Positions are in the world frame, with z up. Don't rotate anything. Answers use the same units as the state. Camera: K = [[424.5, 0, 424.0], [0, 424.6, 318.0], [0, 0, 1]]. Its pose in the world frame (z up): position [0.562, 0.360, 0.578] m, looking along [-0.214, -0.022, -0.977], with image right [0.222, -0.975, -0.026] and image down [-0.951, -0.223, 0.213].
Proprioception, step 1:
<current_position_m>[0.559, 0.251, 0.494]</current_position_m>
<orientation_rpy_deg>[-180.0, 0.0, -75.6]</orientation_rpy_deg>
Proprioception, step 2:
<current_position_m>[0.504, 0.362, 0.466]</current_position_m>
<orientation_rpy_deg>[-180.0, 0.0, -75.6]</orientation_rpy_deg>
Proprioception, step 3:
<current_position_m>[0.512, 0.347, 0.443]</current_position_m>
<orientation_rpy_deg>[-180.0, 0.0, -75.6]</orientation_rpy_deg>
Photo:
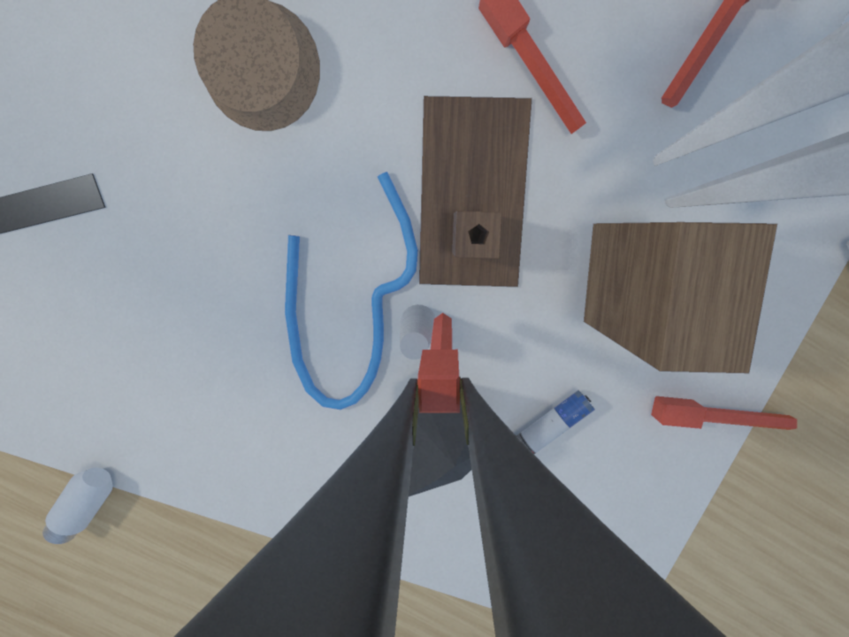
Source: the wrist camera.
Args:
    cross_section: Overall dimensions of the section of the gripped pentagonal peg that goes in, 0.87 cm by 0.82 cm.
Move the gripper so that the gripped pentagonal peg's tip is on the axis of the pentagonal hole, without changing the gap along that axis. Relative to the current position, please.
[0.043, -0.007, 0.000]
